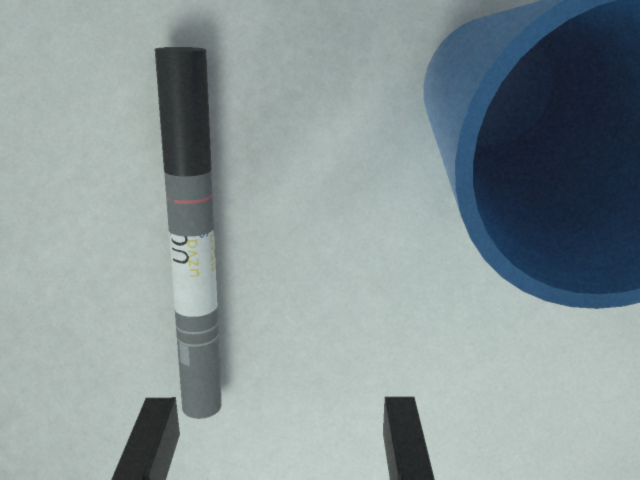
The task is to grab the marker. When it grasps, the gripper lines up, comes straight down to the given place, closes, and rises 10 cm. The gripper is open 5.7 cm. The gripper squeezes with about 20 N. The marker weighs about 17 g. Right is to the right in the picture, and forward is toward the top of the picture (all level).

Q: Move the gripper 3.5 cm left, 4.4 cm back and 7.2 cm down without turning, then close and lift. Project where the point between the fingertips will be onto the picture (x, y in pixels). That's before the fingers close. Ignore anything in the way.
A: (209, 389)

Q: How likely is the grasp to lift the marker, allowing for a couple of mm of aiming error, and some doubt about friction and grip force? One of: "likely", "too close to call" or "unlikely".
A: likely

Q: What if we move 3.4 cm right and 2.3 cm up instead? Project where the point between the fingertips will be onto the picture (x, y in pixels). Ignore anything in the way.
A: (416, 476)

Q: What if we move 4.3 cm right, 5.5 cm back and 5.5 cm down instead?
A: (400, 436)

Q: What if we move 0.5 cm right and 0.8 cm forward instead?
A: (296, 391)

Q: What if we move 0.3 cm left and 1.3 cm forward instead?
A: (268, 376)

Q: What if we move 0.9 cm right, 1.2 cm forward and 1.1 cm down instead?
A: (313, 356)

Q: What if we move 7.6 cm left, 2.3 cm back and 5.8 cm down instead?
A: (91, 364)

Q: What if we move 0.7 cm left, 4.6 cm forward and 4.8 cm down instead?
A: (264, 203)

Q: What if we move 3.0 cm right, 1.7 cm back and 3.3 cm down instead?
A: (376, 392)
